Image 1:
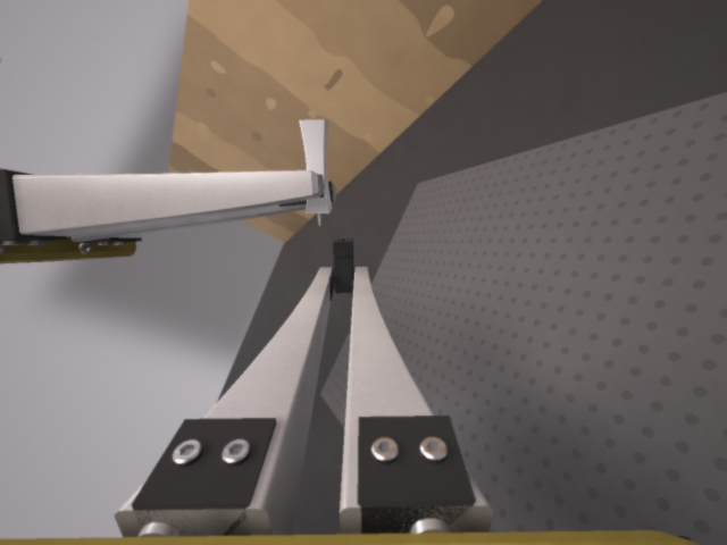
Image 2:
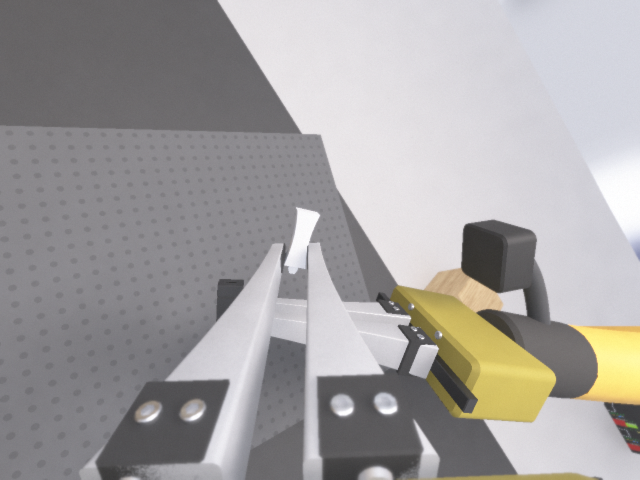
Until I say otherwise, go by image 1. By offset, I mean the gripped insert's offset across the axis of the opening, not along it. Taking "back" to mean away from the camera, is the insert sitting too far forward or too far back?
too far forward

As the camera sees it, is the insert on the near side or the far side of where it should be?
the near side

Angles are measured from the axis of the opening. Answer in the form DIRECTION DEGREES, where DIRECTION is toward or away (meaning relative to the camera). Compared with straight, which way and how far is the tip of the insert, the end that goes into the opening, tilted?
away 8.0

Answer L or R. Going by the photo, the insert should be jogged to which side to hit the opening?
R
